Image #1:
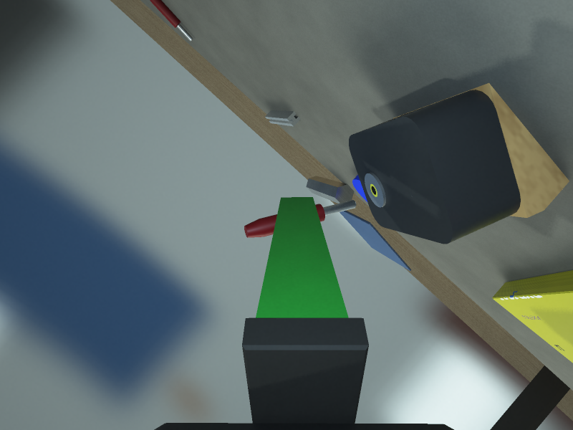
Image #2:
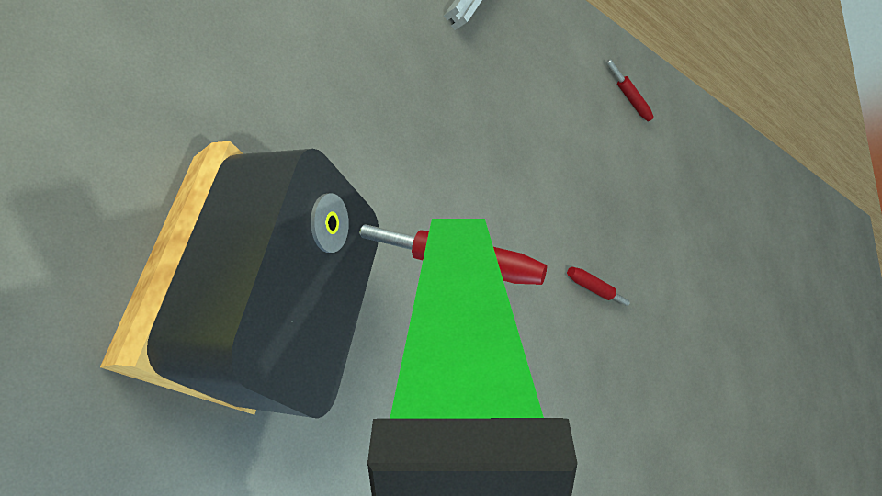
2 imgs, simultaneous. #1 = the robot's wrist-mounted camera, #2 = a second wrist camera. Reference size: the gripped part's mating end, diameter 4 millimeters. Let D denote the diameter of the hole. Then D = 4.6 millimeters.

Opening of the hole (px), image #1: (373, 190)
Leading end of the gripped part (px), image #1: (354, 203)
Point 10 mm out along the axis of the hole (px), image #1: (355, 198)
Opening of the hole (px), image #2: (332, 222)
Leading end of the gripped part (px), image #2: (362, 230)
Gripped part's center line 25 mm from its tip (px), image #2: (441, 249)
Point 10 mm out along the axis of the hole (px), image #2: (360, 222)
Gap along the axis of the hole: 12.6 mm
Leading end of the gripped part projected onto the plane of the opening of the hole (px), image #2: (326, 231)
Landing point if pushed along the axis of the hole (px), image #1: (378, 193)
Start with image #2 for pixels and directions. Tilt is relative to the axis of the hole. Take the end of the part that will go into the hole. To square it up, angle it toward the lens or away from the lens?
Away from the lens
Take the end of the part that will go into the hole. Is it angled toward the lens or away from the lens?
Toward the lens
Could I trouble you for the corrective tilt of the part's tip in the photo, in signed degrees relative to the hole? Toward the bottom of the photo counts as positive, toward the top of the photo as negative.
+12.7°
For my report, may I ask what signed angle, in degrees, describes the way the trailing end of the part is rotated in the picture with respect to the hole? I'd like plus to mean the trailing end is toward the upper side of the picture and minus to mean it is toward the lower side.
-12.7°
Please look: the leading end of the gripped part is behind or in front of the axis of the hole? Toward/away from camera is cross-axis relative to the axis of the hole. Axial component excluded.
In front
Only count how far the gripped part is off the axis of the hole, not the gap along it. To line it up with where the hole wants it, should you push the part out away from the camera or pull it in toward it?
Push out
